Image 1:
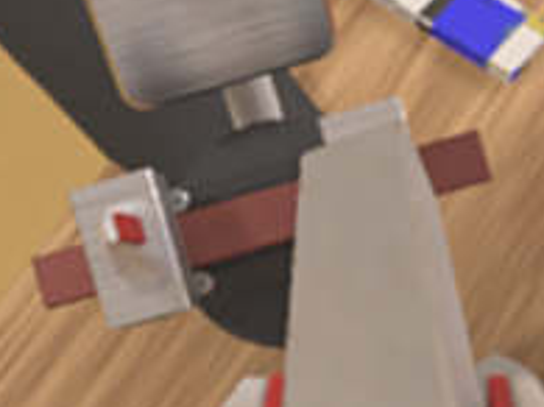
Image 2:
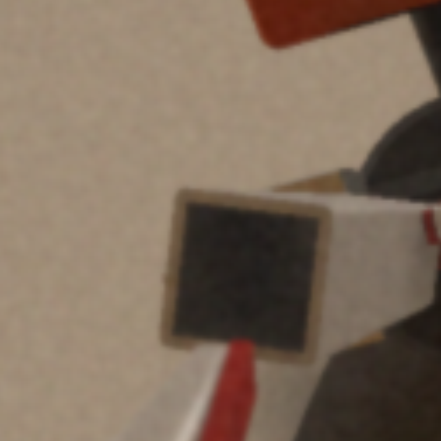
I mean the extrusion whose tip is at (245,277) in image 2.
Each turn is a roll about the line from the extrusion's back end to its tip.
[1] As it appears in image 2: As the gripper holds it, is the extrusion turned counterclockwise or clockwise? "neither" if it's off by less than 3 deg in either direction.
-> Clockwise

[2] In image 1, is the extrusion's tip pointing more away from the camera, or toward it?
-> Away

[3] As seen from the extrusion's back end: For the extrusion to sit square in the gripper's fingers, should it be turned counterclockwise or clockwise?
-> Clockwise
